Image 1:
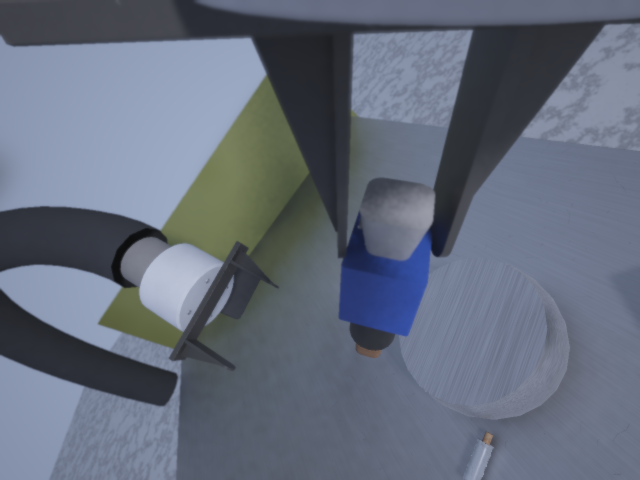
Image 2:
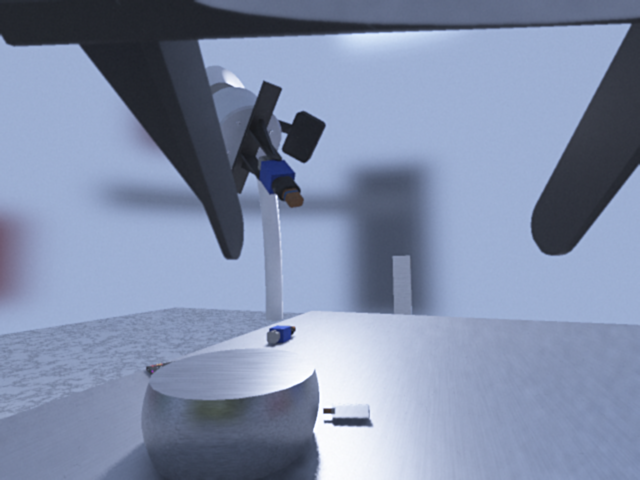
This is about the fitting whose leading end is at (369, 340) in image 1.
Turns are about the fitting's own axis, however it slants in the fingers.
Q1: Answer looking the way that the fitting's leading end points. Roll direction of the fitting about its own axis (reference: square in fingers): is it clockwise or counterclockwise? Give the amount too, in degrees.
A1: clockwise, 16.1°
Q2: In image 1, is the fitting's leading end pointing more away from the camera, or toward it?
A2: away
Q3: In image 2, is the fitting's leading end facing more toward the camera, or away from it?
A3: toward
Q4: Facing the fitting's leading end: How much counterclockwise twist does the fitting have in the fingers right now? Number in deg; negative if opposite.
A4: 16.1
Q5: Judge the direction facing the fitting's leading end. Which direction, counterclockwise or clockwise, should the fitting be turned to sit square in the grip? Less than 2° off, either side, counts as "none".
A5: clockwise
